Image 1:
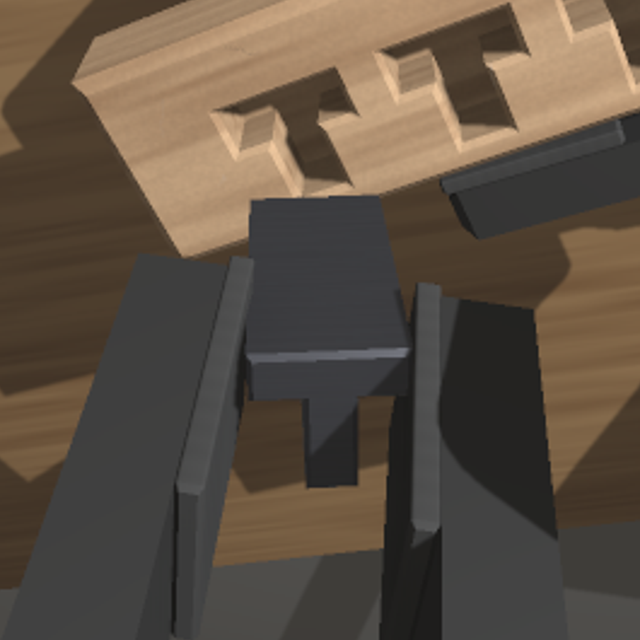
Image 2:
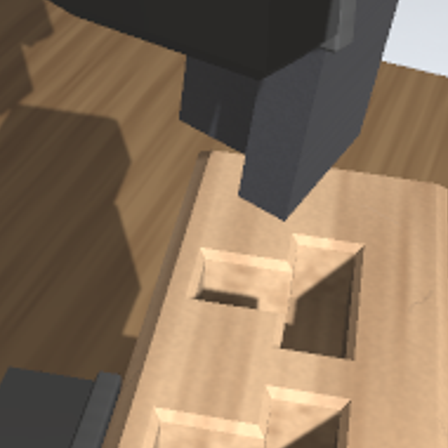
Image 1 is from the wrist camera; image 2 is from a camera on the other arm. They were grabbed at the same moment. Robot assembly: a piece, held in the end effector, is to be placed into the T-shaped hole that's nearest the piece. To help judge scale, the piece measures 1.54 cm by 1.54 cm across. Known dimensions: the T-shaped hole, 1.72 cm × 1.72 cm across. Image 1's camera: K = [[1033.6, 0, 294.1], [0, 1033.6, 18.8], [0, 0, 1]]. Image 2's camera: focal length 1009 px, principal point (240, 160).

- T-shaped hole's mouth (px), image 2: (275, 285)
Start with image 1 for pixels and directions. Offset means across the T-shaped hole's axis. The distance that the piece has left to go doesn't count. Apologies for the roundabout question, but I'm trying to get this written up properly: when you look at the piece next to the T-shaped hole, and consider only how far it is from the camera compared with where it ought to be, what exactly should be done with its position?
Move it closer to the camera
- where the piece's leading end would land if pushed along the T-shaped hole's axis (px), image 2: (241, 290)
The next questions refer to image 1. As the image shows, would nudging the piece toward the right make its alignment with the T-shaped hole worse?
Yes
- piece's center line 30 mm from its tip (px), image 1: (330, 417)
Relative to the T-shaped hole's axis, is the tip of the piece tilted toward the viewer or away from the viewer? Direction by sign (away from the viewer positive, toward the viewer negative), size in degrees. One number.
8
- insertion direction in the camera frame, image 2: [-0.07, 0.81, 0.59]
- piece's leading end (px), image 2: (256, 144)
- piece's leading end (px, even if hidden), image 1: (315, 251)
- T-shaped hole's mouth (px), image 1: (299, 144)
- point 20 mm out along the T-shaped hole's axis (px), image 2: (294, 139)
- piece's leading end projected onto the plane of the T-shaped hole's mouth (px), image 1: (321, 161)
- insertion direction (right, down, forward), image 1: [0.06, -0.43, 0.90]
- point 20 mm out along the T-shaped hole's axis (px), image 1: (290, 233)
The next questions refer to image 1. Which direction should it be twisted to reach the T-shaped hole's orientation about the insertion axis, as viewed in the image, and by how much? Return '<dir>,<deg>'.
counterclockwise,22
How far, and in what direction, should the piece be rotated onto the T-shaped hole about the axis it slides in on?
22 degrees counterclockwise
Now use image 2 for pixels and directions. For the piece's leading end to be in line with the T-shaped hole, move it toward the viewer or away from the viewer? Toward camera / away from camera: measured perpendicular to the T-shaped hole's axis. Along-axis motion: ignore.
away
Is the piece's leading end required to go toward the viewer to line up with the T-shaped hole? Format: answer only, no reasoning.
no
